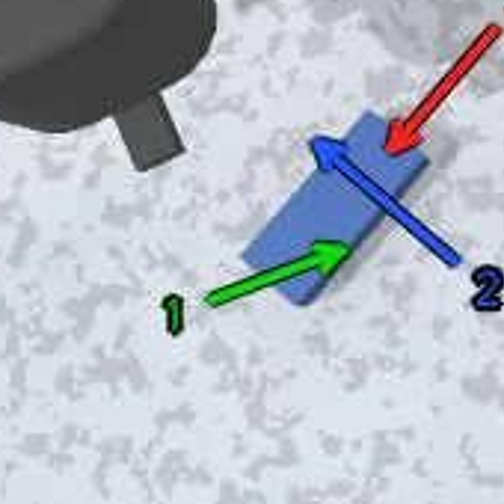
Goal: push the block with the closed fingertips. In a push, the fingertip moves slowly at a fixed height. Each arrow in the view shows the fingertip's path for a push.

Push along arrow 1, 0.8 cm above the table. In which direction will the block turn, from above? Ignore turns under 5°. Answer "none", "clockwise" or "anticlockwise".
anticlockwise
